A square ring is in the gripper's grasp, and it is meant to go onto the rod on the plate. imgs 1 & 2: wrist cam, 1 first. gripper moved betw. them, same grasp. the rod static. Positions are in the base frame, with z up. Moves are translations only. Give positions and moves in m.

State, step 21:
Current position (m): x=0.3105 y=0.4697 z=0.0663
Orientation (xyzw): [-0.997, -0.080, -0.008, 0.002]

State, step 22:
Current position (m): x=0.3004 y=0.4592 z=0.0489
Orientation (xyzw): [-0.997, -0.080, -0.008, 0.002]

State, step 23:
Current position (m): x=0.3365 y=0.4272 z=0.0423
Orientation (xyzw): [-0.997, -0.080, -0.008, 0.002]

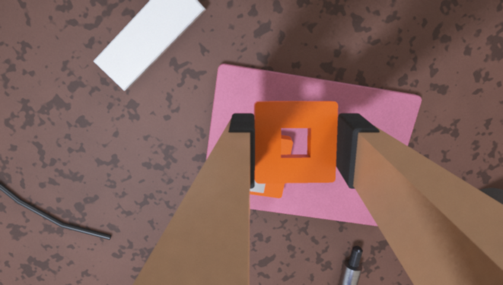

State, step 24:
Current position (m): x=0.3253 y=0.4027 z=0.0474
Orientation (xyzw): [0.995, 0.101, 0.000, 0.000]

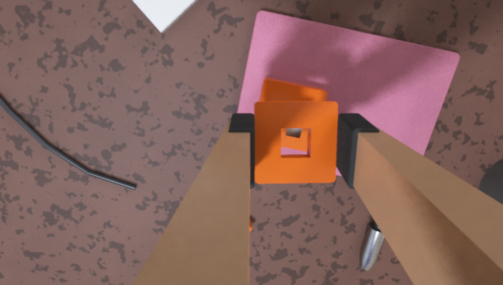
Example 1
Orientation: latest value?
[0.995, 0.101, 0.000, 0.000]

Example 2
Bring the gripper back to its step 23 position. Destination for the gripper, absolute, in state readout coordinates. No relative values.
x=0.3365 y=0.4272 z=0.0423

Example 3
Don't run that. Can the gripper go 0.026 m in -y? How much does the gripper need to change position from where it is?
x=0.0000 y=-0.0260 z=0.0000
